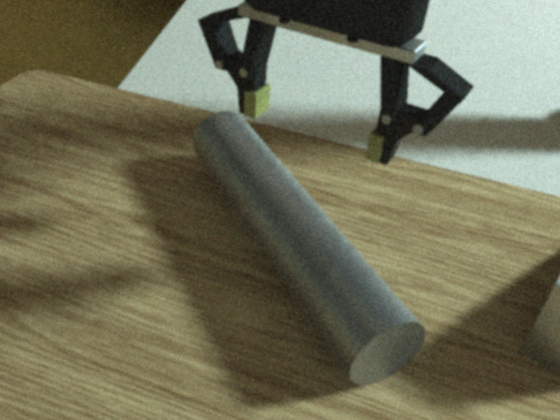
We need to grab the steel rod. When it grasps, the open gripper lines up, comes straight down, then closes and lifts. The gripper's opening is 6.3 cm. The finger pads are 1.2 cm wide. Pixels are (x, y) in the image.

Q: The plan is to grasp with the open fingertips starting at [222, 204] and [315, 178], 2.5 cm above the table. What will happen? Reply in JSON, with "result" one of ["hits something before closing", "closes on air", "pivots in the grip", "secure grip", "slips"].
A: {"result": "slips"}
